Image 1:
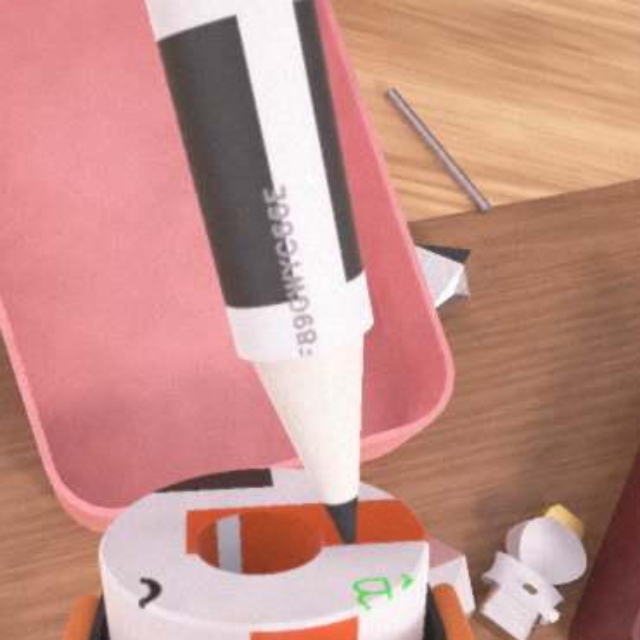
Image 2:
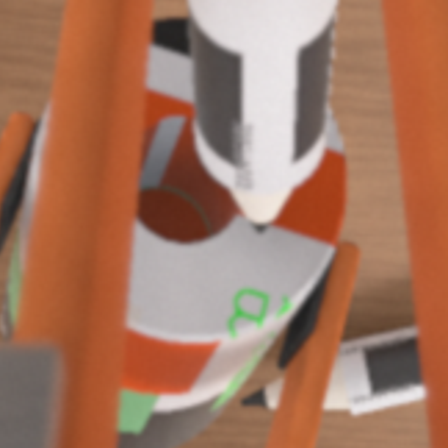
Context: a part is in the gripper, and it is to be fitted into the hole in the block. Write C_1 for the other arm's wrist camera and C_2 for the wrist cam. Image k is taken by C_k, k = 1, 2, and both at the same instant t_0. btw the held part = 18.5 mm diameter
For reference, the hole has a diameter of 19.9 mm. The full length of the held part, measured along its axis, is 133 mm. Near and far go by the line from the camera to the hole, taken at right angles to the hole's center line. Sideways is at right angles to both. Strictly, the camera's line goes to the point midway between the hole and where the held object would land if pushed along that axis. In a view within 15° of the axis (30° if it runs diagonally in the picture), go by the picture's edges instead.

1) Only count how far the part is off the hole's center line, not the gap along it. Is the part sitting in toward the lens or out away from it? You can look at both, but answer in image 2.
in
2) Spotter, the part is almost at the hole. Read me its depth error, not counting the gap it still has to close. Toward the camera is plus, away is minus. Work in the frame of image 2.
+1.1 mm
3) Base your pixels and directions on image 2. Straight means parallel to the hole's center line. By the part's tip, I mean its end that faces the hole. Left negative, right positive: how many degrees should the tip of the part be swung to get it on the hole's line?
-12°
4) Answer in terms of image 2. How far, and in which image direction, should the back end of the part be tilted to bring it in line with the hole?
12° to the right
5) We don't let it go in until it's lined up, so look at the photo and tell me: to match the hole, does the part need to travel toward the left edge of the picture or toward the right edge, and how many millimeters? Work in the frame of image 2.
Toward the left edge, 13.9 mm
